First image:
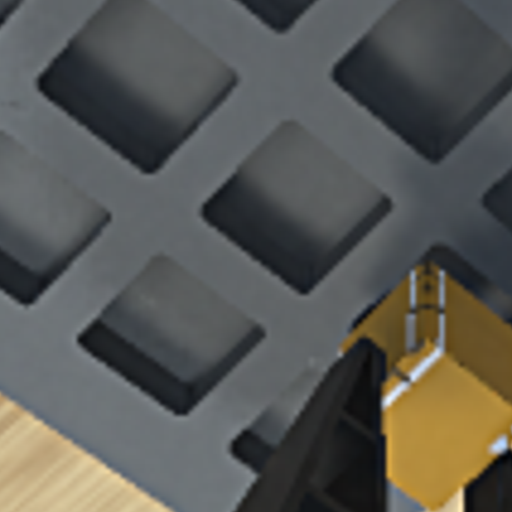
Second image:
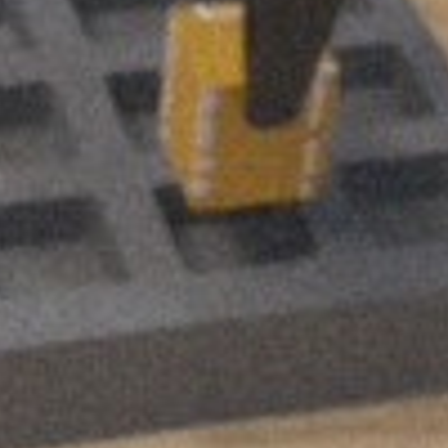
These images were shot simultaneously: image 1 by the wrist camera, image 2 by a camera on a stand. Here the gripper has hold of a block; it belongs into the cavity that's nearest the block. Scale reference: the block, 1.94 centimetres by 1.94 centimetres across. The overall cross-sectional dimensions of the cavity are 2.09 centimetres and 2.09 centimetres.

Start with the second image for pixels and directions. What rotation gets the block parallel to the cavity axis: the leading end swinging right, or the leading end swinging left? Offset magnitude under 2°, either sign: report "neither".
neither
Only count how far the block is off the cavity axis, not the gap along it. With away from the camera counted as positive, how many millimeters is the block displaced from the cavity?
2.8 mm
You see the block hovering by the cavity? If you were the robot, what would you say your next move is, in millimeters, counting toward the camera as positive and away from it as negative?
+2.8 mm
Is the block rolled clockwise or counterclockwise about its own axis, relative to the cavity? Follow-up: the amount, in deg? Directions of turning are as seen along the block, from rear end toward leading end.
0.0°
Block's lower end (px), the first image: (431, 342)
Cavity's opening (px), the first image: (443, 325)
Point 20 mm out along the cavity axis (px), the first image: (442, 398)
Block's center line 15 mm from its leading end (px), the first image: (430, 399)
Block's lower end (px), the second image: (238, 162)
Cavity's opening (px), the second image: (234, 221)
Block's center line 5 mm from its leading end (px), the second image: (241, 134)
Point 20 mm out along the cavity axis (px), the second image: (247, 112)
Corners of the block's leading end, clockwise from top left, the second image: (157, 130), (281, 115), (322, 195), (193, 211)
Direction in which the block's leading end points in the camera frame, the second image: [-0.04, 0.74, 0.68]
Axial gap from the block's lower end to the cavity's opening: 8.8 mm
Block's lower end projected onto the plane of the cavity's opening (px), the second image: (233, 209)
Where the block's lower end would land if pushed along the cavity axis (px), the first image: (432, 312)
